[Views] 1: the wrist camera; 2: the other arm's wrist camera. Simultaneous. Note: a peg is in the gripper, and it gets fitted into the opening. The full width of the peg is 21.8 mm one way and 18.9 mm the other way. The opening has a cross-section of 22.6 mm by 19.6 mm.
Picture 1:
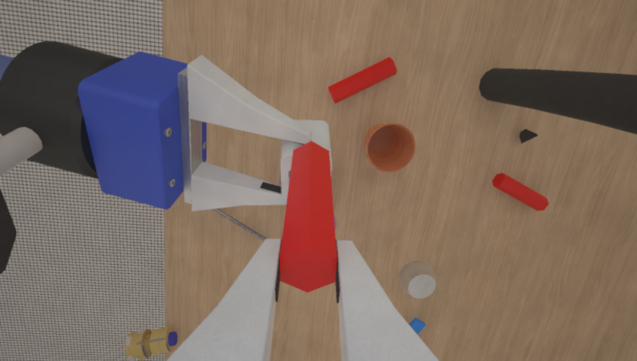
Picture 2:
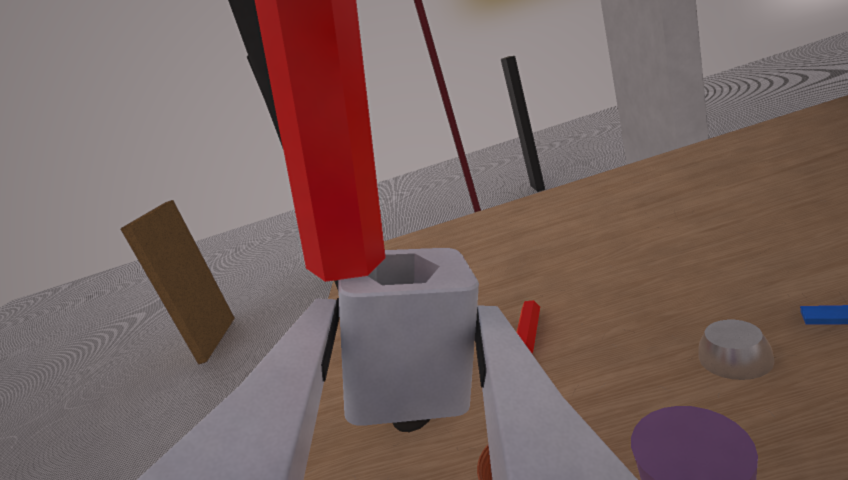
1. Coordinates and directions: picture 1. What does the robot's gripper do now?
Tilt the peg's rear end 6° further from the camera, pivoting on its tip. Shift the peg 2.6 mm to the left and 14.4 mm further from the camera. Then slide it straight in.
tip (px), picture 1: (311, 159)
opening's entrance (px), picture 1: (306, 180)
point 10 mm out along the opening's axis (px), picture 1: (306, 191)
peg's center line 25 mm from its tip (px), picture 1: (310, 183)
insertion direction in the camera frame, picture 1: [-0.02, -0.59, 0.81]
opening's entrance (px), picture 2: (399, 268)
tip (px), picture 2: (346, 263)
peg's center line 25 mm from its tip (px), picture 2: (332, 174)
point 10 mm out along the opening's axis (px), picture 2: (399, 234)
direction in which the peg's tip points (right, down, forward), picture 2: [0.07, 0.91, 0.40]
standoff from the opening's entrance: 1.2 mm
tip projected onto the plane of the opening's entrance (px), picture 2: (346, 267)
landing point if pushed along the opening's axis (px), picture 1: (311, 158)
